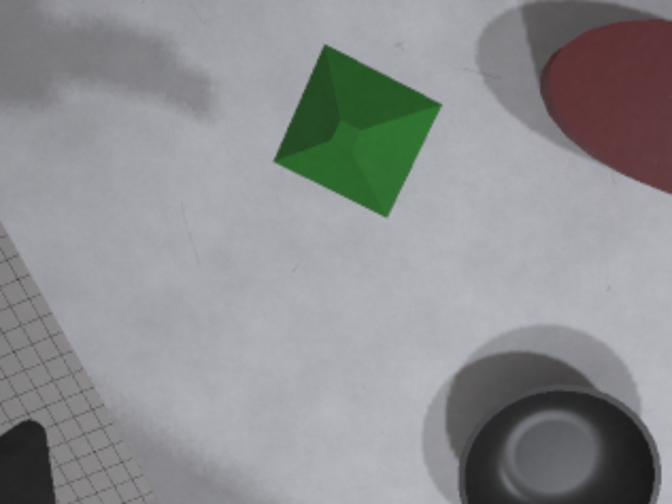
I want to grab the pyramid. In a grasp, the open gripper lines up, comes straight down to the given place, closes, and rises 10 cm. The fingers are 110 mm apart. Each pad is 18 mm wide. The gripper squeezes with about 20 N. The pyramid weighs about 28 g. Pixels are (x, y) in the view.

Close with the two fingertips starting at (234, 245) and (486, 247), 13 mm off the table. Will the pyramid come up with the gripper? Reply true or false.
false
